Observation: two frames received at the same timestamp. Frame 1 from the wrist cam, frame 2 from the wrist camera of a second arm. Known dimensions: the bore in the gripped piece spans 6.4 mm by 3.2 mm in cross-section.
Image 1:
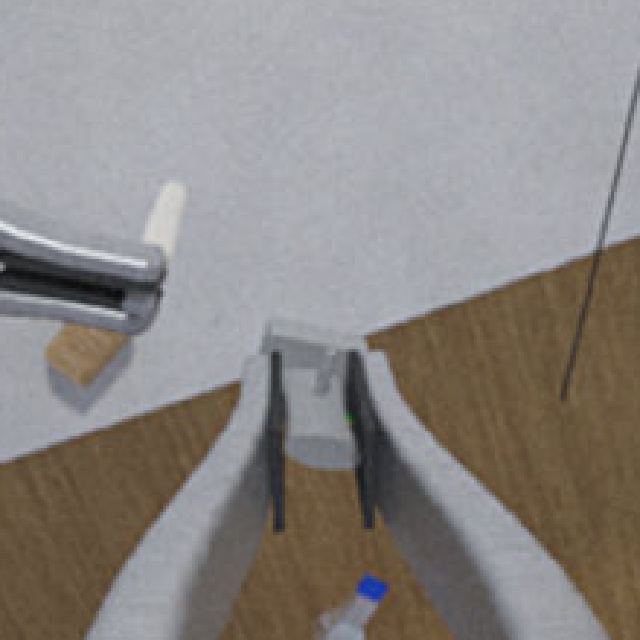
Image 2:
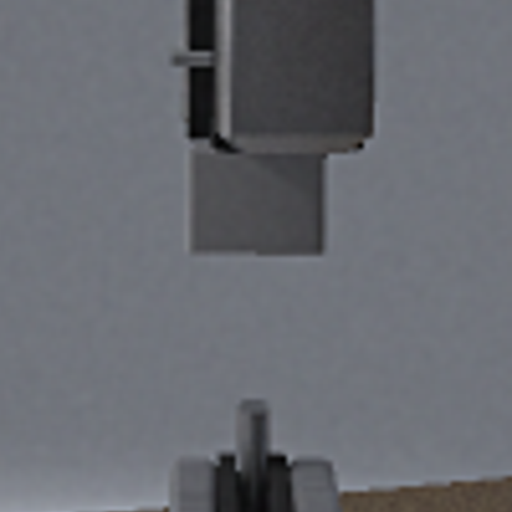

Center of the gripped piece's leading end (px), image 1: [307, 362]
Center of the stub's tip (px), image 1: [137, 308]
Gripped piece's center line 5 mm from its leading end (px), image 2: [257, 200]
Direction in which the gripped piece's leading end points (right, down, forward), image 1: [-0.04, -0.28, 0.96]
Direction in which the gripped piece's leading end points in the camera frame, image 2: [-0.01, 0.98, 0.17]
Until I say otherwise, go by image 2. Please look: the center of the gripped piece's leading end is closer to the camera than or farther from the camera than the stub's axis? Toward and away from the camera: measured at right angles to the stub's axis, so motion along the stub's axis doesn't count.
Farther
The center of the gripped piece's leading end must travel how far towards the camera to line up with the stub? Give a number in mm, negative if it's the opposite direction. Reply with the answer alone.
32
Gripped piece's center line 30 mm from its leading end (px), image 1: [319, 430]
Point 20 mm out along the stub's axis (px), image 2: [257, 191]
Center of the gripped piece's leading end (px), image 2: [257, 246]
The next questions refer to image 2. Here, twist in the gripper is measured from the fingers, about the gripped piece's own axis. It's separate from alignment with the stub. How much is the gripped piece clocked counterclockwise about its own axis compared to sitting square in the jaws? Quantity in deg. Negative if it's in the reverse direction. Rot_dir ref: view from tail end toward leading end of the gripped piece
-16
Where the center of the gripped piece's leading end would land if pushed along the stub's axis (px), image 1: [303, 341]
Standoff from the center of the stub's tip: 12 mm
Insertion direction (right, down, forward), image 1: [-0.04, -0.28, 0.96]
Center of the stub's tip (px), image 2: [254, 405]
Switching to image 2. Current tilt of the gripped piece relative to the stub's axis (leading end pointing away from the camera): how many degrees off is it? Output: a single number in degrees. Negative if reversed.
0
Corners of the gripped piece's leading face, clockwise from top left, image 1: [268, 314], [365, 335], [344, 409], [249, 389]
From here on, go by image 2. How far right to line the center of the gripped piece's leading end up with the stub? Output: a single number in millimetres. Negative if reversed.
0
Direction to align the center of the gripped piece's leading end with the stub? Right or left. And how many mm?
0 mm
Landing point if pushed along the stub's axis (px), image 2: [255, 350]
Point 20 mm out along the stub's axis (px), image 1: [126, 343]
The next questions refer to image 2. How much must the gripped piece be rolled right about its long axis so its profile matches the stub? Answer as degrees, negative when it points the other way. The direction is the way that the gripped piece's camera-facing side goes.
-1
